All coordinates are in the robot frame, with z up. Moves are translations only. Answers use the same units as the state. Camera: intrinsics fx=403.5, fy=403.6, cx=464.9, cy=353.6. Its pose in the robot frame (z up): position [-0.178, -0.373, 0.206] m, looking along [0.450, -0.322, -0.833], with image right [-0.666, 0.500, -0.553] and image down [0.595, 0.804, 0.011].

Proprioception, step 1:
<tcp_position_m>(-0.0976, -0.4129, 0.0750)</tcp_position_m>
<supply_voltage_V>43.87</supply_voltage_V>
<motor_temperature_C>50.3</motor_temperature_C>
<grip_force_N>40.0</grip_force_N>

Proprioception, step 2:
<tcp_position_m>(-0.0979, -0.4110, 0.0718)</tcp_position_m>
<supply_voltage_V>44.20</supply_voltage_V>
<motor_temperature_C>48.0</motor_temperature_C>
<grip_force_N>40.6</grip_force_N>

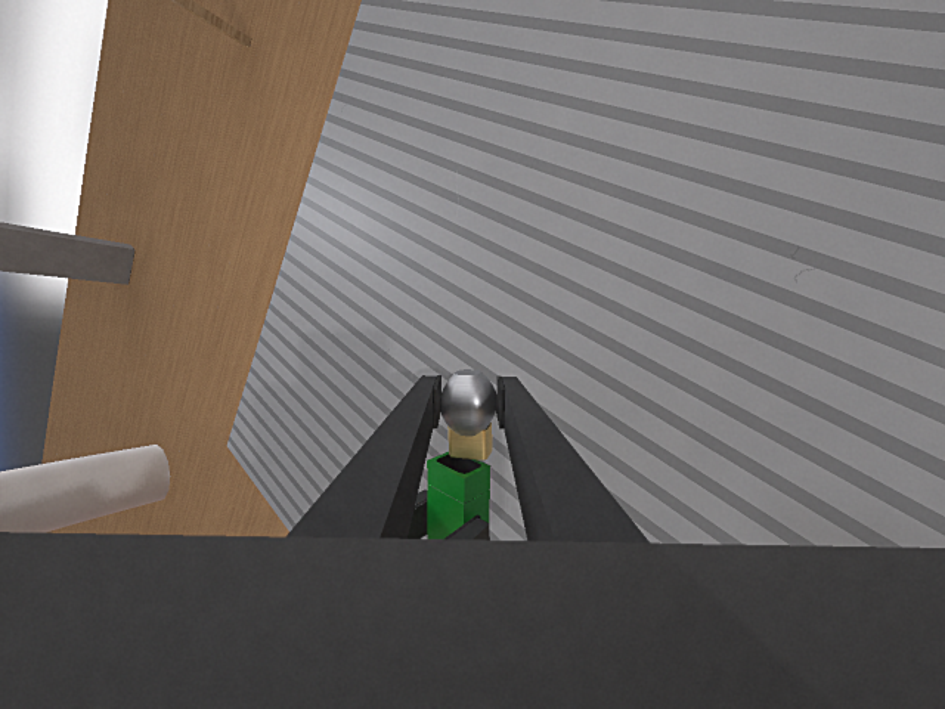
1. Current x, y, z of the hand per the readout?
(-0.0979, -0.4110, 0.0718)
